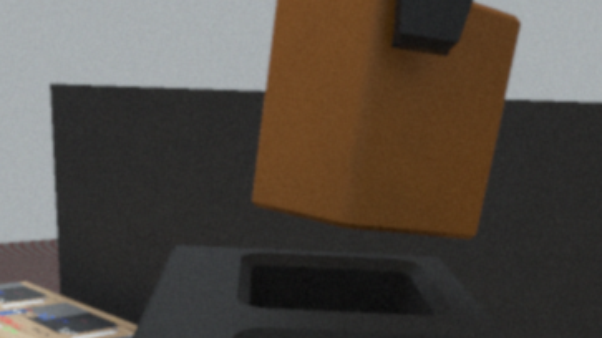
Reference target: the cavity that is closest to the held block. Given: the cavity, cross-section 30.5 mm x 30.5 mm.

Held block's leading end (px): [360, 222]

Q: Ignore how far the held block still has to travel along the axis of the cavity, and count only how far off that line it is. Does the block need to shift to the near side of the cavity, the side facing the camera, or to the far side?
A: near

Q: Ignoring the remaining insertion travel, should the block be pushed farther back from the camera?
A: No.
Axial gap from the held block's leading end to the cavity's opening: 10 mm
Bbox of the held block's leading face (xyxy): [252, 205, 473, 239]
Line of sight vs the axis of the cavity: 74°

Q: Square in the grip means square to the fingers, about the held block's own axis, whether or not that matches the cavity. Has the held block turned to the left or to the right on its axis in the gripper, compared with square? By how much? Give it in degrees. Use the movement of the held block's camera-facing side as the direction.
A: 30° right
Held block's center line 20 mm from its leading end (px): [380, 99]
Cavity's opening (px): [337, 280]
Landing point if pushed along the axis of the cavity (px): [355, 275]

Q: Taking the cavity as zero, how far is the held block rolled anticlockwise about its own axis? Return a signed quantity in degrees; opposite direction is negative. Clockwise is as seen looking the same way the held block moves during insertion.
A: +30

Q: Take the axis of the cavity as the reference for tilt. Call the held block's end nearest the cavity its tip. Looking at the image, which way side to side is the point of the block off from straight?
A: Left

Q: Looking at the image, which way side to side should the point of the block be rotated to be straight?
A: Right

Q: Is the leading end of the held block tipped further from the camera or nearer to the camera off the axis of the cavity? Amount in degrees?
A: 8° nearer

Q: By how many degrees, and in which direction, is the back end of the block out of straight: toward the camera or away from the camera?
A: 8°, away from the camera
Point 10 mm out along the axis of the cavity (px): [342, 223]
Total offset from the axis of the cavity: 5 mm
